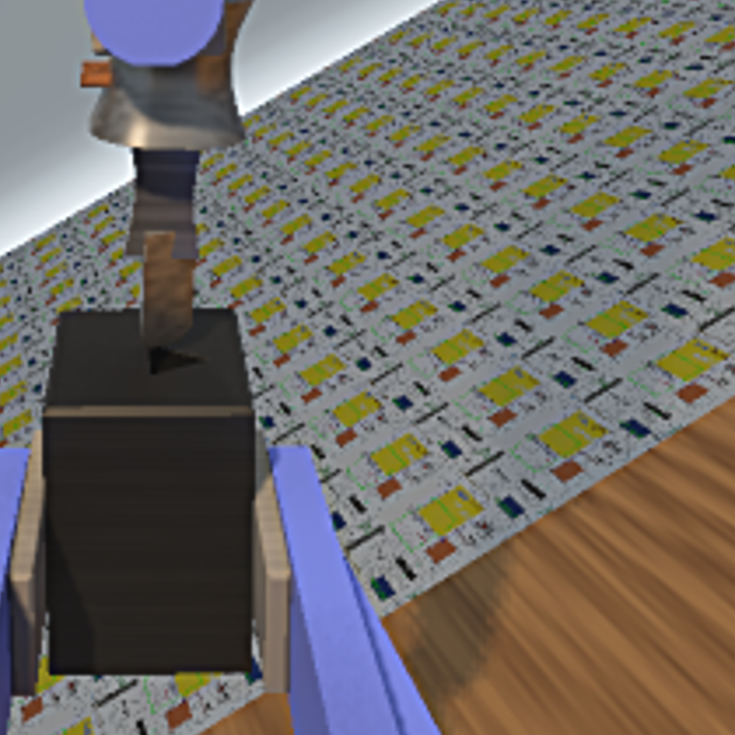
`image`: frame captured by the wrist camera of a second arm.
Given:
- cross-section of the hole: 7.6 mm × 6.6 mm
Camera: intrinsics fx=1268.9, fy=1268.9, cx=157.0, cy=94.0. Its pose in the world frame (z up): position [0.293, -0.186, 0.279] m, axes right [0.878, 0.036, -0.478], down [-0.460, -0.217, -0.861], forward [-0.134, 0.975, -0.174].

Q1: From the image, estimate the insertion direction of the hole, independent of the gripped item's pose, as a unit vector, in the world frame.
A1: [-0.47, 0.00, -0.88]

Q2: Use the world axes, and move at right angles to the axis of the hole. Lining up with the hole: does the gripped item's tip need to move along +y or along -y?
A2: -y

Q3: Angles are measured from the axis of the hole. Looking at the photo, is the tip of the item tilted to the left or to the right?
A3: To the left.

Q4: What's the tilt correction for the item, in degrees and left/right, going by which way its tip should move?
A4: 3° right

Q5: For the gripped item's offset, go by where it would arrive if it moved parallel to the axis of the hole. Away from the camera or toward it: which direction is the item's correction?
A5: Toward the camera.

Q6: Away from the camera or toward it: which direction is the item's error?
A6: Away from the camera.

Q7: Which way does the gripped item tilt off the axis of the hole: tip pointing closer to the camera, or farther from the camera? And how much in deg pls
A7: 2° farther

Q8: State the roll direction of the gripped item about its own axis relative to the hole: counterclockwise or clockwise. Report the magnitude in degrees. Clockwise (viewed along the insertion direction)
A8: Hard to tell from this view: somewhere between 2° clockwise and 26° counterclockwise. I'd look again from closer, or from another side.

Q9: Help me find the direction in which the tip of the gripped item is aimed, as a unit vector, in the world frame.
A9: [-0.52, 0.03, -0.86]

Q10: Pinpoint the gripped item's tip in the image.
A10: [156, 341]

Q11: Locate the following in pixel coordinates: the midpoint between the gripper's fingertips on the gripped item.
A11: [166, 37]

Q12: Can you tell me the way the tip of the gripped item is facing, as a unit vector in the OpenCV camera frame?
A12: [-0.04, 0.97, 0.25]

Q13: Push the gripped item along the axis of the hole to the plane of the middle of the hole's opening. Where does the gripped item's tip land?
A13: [156, 351]

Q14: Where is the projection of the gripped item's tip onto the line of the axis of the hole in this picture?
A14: [169, 348]
